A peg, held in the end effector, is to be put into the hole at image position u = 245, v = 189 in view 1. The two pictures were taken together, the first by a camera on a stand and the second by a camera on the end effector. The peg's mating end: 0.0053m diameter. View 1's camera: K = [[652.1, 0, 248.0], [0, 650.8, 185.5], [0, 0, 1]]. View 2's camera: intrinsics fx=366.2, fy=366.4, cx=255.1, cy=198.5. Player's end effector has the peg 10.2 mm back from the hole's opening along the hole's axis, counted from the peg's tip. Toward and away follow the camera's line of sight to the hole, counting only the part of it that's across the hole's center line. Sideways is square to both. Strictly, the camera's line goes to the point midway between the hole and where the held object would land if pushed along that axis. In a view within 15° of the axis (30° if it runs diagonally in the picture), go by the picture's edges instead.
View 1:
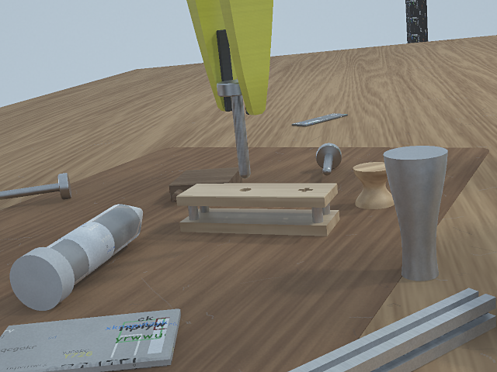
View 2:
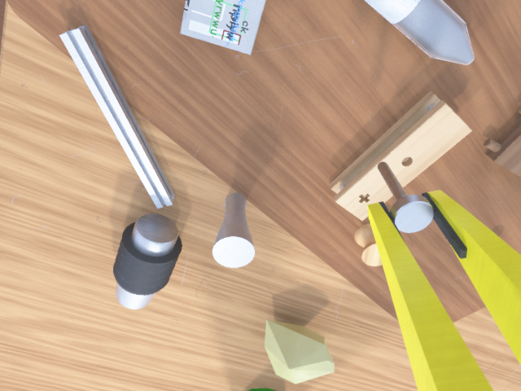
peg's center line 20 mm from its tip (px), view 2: (394, 185)
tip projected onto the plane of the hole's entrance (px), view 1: (247, 199)
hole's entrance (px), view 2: (407, 161)
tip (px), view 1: (245, 178)
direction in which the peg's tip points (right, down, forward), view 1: [0.10, 0.96, 0.25]
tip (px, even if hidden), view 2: (381, 164)
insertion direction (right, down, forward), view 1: [0.10, 0.96, 0.25]
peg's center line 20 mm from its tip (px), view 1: (240, 135)

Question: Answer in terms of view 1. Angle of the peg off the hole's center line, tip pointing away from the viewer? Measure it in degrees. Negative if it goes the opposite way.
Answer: 0

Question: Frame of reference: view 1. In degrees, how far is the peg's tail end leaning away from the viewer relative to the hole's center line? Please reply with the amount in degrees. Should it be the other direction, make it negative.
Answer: 0
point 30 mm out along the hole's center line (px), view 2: (430, 192)
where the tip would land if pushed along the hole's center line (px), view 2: (375, 154)

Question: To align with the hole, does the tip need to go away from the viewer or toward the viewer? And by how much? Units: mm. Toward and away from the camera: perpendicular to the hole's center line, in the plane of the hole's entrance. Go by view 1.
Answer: 18.7 mm away

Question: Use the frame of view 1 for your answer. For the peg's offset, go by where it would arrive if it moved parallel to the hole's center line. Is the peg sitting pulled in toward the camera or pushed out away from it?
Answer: Pulled in toward the camera, 18.7 mm.
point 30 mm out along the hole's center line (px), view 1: (238, 129)

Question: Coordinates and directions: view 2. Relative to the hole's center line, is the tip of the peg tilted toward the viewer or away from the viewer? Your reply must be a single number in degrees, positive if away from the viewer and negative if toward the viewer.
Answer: 0

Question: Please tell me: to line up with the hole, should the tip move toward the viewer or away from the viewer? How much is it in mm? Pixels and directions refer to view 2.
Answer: 14.8 mm away
